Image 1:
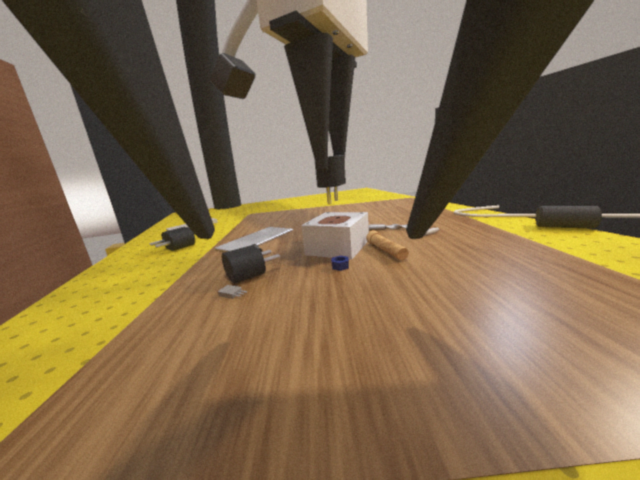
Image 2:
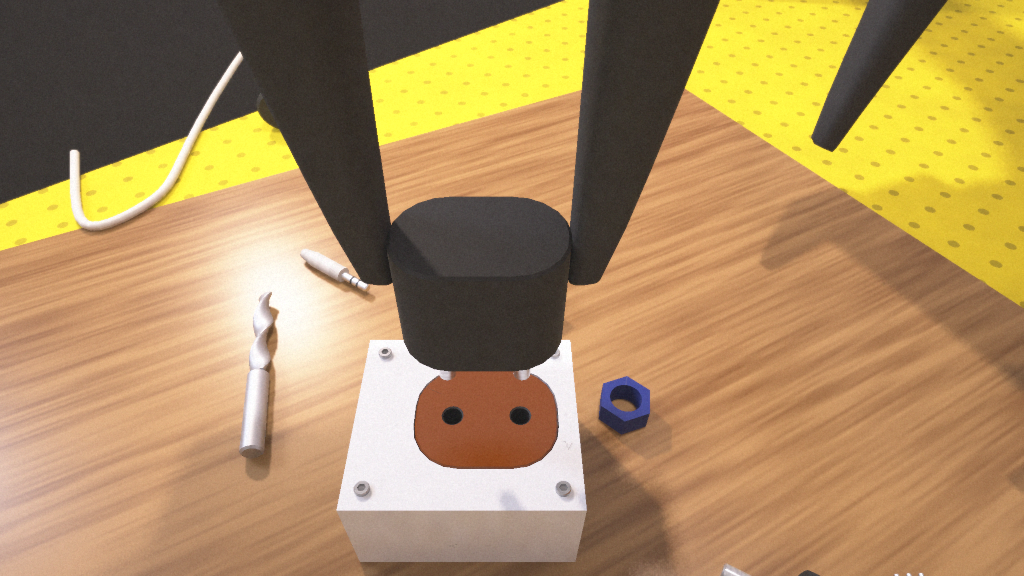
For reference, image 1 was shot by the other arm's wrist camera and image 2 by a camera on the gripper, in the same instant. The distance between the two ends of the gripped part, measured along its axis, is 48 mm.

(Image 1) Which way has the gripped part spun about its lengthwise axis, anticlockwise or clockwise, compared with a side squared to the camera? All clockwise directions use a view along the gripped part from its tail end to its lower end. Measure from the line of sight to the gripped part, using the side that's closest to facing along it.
Clockwise
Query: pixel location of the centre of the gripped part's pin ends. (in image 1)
(333, 202)
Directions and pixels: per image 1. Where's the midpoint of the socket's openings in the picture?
(334, 219)
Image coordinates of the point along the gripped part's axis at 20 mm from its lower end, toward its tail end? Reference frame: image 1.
(331, 183)
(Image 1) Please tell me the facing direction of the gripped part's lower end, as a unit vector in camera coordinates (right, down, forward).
[0.09, 0.95, 0.30]
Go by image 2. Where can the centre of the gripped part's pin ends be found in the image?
(484, 374)
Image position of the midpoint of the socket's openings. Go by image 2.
(486, 415)
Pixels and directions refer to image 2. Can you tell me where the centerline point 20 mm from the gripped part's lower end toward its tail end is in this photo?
(482, 323)
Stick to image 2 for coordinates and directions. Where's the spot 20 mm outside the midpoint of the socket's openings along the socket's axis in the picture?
(484, 372)
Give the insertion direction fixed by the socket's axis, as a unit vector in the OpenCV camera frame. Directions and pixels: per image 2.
[0.00, 0.70, 0.72]
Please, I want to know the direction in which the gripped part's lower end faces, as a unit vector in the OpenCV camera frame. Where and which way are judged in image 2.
[0.00, 0.70, 0.72]
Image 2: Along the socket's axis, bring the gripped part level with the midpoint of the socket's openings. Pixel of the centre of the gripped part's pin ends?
(486, 415)
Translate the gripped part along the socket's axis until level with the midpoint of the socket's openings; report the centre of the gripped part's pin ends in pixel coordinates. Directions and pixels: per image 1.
(334, 219)
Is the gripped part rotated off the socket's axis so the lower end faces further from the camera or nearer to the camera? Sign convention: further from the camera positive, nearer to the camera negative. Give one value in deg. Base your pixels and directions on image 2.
0
